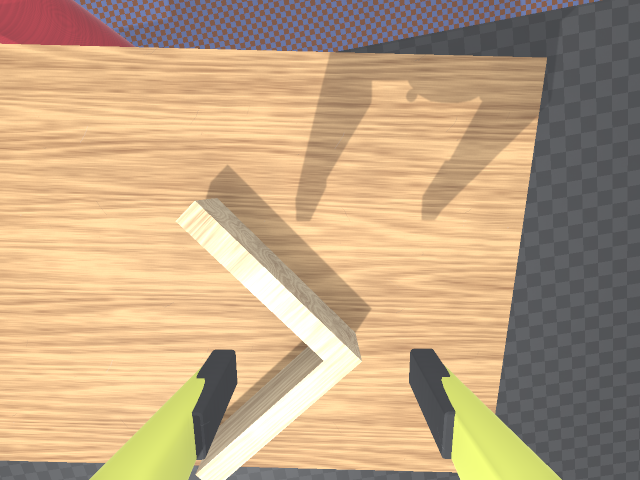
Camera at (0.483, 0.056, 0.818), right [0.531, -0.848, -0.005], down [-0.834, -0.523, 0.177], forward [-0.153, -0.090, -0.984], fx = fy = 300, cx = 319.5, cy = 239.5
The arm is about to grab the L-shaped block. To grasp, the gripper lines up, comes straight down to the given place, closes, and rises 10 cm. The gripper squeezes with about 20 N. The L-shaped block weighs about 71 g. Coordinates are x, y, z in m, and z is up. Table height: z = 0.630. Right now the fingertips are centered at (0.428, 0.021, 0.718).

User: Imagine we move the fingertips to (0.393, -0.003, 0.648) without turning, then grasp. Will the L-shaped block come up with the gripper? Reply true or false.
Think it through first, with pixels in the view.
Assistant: Open fingertips: (273, 362) and (375, 362)
Their height above the table: 0.018 m
Way in: clear.
The fingers overlap it by 0.015 m from their tips.
Width at the pads: 0.034 m
Once gripped, the pads press on it head-on.
Weight: about 71 g
Center of mass: (274, 344), 0.034 m horizontally from the middle of where it's gripped
The pads can hold that.
Answer: true

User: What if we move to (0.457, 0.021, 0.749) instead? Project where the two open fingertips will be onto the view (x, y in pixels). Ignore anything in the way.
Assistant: (259, 350) and (512, 349)

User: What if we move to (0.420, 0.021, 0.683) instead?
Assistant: (248, 338) and (378, 337)

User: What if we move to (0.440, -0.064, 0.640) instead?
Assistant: (394, 344) and (493, 344)

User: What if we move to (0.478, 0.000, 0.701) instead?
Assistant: (355, 271) and (513, 270)
